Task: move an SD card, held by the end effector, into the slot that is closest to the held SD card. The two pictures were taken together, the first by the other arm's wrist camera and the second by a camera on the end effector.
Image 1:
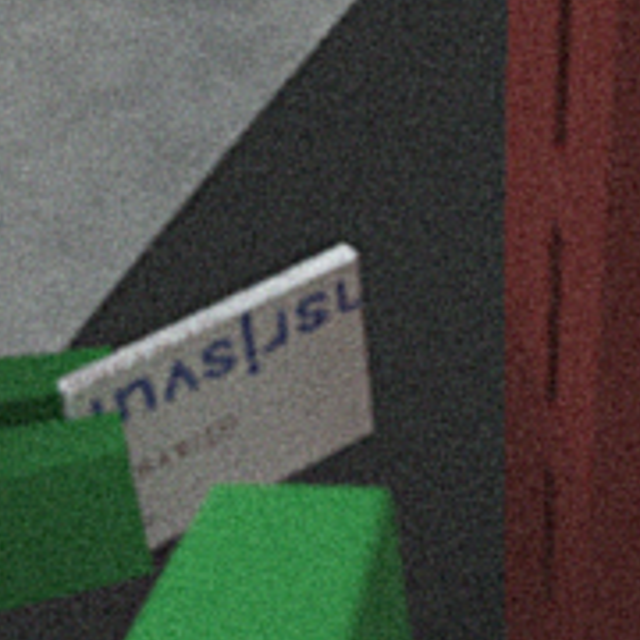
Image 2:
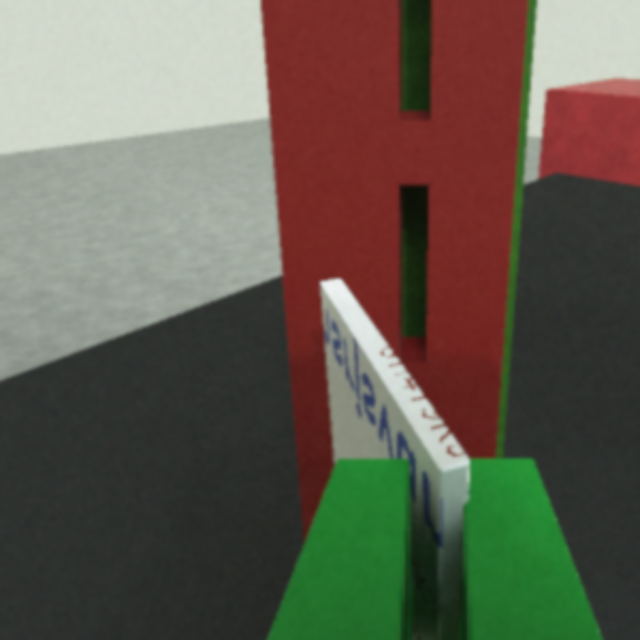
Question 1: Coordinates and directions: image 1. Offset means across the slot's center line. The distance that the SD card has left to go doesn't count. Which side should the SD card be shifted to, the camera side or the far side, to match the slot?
The camera side, 9 mm.

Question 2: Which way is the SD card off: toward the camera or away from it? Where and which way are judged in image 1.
Away from the camera, 9 mm.

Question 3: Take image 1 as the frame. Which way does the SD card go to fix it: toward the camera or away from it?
Toward the camera, 9 mm.

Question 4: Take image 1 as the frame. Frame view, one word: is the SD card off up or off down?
up

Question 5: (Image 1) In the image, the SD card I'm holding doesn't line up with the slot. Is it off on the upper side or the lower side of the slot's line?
upper

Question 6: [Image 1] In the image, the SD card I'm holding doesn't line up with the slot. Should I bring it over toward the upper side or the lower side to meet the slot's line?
lower

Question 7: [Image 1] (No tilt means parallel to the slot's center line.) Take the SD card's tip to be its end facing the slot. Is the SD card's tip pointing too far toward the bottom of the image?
No

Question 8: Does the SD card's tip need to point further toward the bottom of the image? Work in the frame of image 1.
Yes

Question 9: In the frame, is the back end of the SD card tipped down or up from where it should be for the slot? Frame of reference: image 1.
down

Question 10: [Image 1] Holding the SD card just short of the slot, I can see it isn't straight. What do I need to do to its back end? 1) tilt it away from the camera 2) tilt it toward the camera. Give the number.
1

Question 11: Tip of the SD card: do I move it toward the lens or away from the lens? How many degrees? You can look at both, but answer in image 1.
Toward the lens, 16°
